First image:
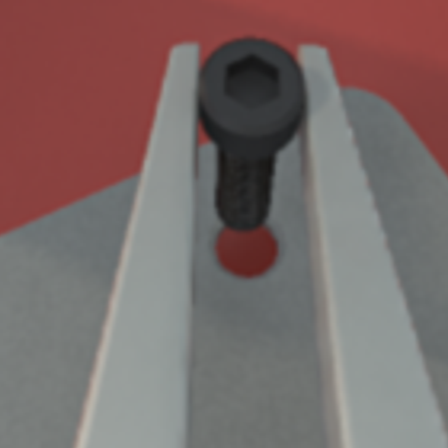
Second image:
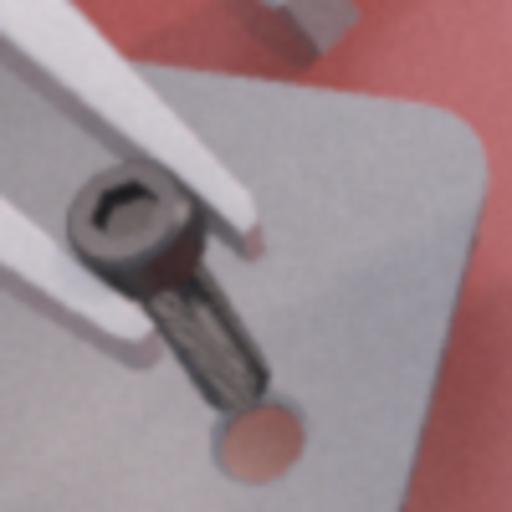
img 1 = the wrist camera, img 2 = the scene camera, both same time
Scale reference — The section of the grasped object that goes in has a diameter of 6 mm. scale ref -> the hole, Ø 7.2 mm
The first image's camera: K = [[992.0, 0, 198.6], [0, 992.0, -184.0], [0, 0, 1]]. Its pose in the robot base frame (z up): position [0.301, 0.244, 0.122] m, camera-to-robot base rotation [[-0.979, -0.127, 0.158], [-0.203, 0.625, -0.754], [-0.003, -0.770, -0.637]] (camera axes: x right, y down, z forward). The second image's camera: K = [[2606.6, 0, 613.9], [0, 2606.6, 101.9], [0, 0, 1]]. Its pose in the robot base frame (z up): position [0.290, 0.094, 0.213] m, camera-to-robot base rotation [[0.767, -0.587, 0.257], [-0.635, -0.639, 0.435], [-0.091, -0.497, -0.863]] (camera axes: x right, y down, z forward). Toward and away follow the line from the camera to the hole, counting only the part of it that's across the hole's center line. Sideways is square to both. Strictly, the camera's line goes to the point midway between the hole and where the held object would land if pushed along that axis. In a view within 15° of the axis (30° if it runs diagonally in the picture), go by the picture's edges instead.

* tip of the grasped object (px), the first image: (242, 205)
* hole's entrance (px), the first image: (247, 242)
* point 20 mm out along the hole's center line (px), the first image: (252, 142)
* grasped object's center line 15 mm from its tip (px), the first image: (247, 141)
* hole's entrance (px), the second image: (259, 437)
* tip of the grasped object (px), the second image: (236, 382)
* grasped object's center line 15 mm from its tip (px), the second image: (176, 289)
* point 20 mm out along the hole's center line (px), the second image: (205, 336)
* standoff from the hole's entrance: 9.1 mm
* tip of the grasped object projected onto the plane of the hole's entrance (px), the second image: (260, 426)
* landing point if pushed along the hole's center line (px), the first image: (240, 248)
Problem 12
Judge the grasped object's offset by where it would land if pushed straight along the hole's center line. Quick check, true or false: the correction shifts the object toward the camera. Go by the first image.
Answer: False
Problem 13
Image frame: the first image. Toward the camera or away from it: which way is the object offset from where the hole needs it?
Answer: Toward
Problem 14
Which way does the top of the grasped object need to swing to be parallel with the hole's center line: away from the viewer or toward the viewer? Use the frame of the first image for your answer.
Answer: away
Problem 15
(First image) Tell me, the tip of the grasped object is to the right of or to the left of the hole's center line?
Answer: left
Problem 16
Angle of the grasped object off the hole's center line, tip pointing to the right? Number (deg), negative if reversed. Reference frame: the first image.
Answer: -1
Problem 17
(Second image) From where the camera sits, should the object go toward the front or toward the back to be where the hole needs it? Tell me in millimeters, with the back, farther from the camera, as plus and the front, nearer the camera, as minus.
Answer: -0.9 mm
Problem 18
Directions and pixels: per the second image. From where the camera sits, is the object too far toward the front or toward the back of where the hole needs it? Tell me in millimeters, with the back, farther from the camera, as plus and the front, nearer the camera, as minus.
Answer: +0.9 mm
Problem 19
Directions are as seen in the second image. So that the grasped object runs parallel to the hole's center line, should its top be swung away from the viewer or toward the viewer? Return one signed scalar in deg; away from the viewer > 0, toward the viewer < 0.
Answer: -7
